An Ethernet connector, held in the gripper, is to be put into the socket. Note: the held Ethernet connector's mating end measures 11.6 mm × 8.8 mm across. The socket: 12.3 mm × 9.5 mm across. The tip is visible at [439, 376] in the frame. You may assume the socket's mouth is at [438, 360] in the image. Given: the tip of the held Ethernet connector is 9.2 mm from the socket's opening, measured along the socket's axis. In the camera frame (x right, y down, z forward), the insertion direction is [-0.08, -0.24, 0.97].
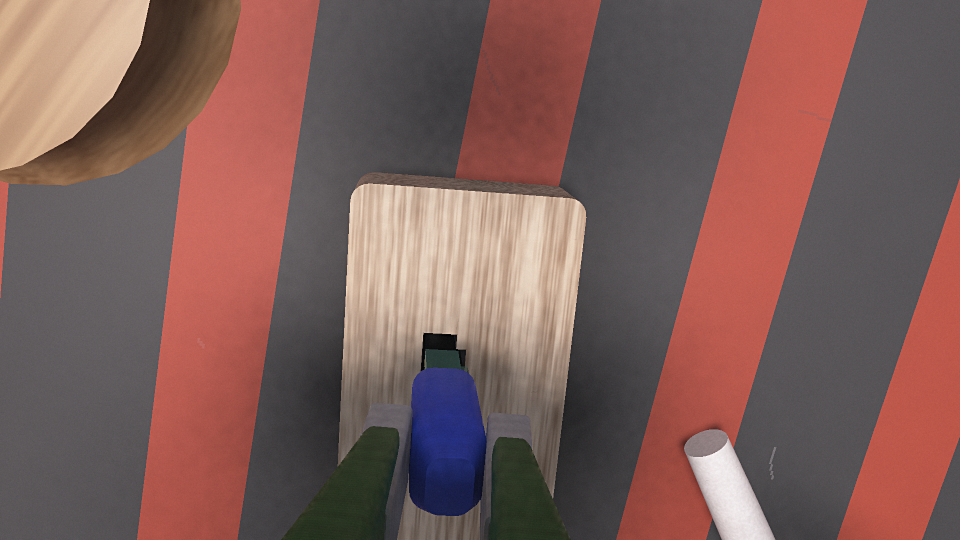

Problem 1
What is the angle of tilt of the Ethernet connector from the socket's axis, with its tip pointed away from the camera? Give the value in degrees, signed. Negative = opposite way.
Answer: 0.4
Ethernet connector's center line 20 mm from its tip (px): [443, 416]
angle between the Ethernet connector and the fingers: 7.5°
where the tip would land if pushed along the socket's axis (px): [438, 360]
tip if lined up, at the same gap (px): [439, 376]
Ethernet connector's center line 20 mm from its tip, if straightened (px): [443, 417]
